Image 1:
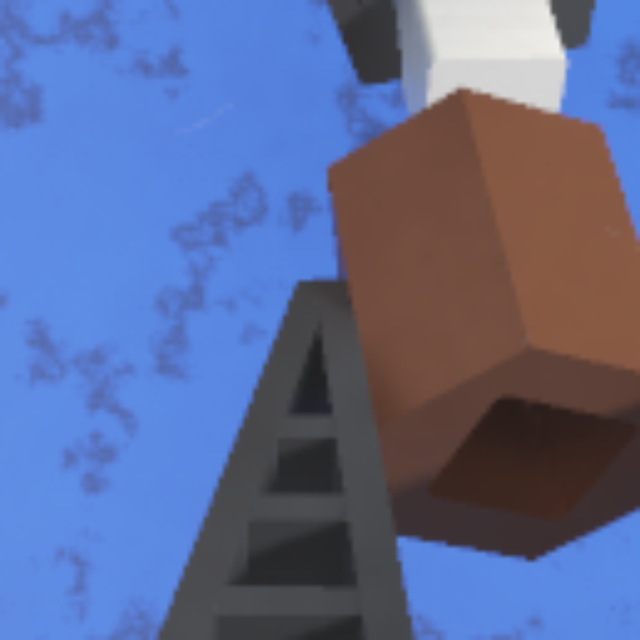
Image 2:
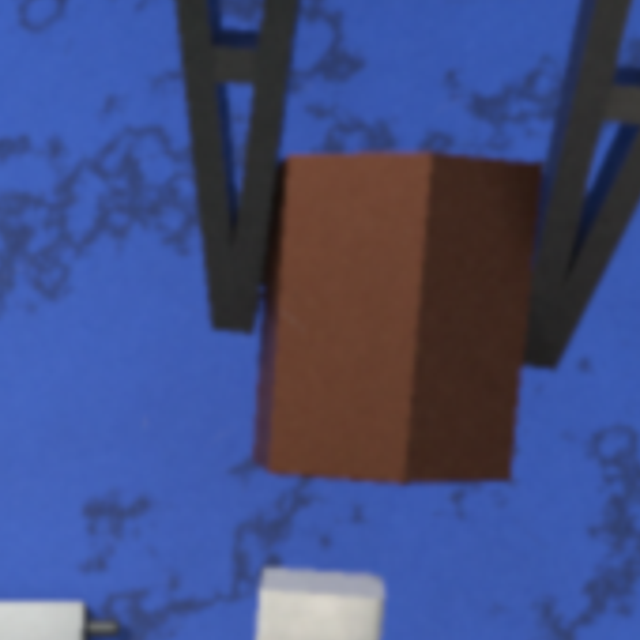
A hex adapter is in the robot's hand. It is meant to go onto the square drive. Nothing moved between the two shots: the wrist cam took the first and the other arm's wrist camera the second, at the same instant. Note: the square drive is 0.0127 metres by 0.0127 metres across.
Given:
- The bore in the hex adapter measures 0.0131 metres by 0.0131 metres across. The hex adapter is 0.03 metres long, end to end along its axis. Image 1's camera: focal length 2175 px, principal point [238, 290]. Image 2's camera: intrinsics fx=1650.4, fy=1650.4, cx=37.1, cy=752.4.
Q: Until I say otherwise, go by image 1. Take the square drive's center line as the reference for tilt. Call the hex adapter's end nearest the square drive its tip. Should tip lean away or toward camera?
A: away
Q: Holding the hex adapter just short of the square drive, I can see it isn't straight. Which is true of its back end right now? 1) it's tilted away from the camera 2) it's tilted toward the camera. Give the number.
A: 1
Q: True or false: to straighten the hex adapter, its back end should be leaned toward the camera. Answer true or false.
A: true
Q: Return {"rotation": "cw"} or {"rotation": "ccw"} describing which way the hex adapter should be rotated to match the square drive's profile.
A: {"rotation": "ccw"}
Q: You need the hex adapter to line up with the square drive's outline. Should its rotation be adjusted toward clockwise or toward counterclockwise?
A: It should be adjusted toward counterclockwise.
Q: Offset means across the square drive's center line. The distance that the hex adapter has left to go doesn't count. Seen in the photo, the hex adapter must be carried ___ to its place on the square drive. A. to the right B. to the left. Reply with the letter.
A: A
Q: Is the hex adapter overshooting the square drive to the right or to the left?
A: left
